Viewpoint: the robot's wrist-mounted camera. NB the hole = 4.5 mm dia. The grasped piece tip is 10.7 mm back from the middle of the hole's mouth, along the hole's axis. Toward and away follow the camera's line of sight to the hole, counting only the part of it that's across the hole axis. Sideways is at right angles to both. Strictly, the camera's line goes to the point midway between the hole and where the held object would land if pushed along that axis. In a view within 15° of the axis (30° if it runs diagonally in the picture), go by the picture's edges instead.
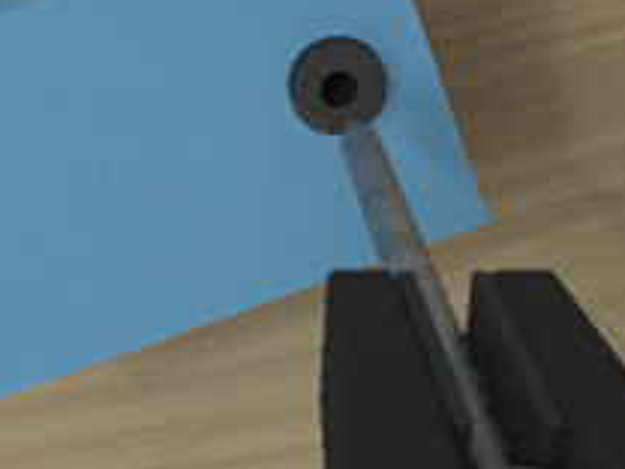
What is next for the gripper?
It's lined up and straight, so guide it straight in.
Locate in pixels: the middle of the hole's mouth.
(339, 89)
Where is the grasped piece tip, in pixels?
(351, 122)
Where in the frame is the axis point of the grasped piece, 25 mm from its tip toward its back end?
(390, 222)
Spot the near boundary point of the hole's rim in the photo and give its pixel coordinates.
(332, 72)
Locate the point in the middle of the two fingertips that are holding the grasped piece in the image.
(435, 340)
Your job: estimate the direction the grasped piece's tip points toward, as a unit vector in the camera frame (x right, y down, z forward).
[0.00, -0.40, 0.92]
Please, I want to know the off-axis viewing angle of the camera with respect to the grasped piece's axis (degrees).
22
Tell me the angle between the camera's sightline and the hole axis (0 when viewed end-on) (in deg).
21
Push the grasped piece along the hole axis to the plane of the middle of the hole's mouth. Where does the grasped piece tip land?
(338, 88)
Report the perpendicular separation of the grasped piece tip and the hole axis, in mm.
0.1
